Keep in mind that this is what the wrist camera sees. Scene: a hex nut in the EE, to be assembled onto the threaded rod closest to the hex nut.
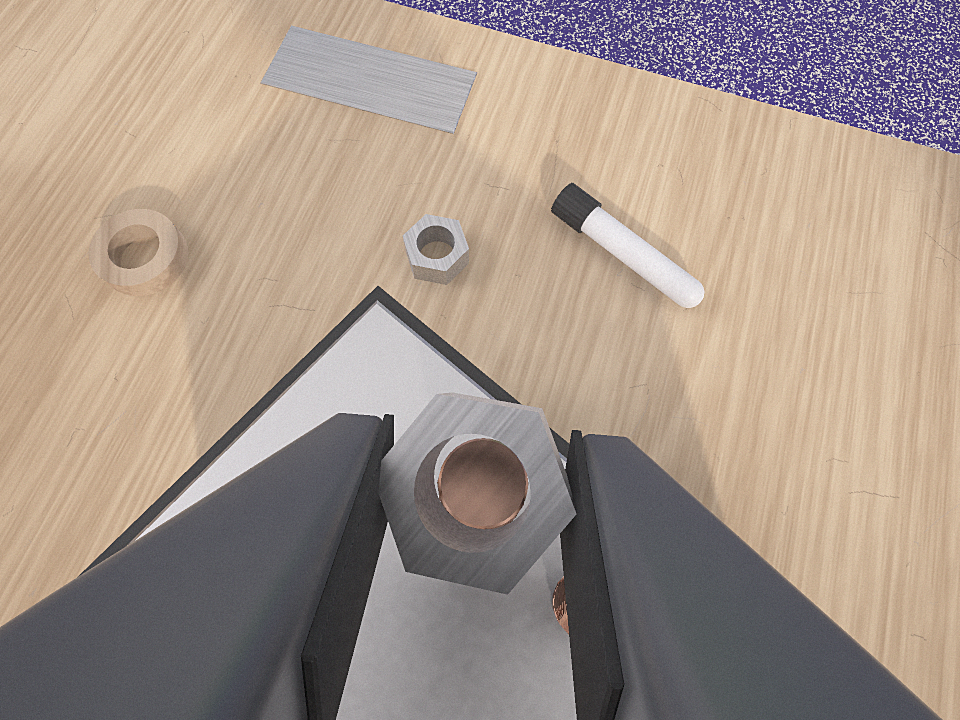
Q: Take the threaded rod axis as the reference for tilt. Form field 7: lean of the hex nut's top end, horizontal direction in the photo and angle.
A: Left, 8.7°

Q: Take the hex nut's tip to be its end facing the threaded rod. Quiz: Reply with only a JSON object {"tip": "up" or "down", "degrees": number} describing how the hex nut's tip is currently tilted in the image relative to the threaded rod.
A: {"tip": "up", "degrees": 17.0}

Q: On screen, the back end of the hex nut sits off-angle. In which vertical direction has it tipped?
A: Down
